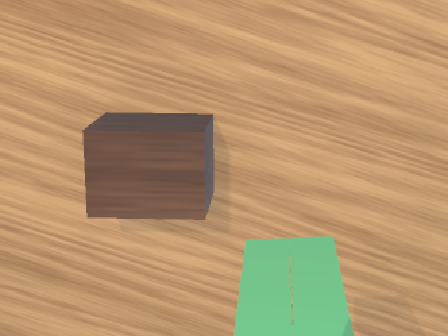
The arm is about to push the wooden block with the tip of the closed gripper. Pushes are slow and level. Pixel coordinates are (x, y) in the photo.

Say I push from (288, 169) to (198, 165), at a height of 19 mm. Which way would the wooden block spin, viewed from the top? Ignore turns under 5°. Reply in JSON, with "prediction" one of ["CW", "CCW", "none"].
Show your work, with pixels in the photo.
In the photo, it goes mostly left.
The center of mass is at (153, 163).
The push's line passes through the center of mass.
Pushing left, through the center of mass, slides it with almost no turn.
Answer: {"prediction": "none"}
